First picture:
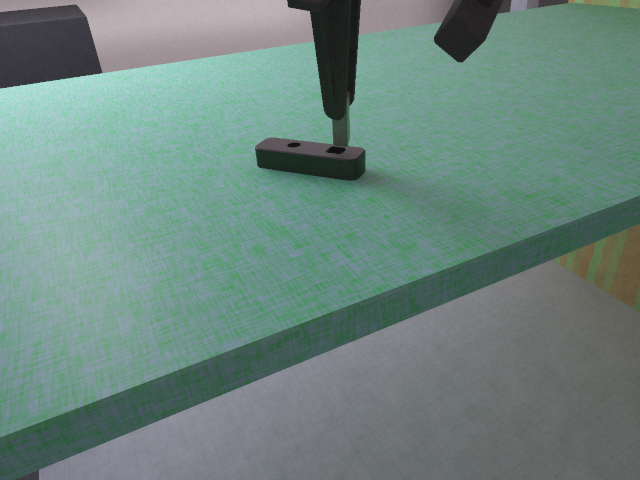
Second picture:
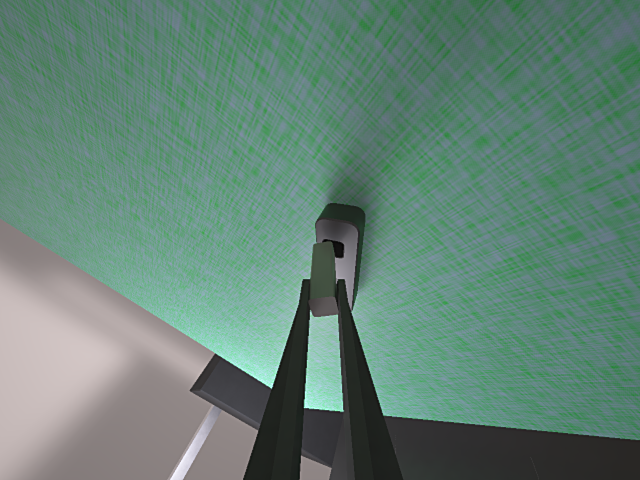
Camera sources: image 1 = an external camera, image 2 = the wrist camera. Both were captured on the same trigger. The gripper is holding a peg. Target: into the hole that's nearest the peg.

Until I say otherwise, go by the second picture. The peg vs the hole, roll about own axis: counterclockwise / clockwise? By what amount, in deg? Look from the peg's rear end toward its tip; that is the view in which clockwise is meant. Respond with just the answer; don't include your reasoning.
counterclockwise, 10 deg

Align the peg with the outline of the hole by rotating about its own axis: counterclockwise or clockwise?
clockwise

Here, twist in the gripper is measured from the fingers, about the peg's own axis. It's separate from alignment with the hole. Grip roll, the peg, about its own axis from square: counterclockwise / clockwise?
counterclockwise

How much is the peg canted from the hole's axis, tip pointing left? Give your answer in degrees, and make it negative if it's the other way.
+15

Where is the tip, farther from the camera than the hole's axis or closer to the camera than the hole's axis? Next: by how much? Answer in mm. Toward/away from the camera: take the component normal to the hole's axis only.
closer, 2.1 mm

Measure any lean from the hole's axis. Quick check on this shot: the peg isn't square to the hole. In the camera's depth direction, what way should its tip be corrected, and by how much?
Toward the camera, 15°

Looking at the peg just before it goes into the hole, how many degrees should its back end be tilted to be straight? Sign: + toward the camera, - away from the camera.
-15°
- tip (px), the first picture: (341, 141)
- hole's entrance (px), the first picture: (336, 150)
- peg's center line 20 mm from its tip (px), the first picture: (341, 124)
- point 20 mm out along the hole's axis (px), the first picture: (335, 129)
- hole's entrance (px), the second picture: (333, 248)
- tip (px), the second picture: (323, 250)
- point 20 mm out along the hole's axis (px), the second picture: (324, 268)
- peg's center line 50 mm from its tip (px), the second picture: (323, 305)
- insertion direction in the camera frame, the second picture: [0.34, -0.62, 0.70]
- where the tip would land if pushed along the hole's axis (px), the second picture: (327, 243)
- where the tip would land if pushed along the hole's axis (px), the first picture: (341, 148)

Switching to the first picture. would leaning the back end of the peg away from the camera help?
yes
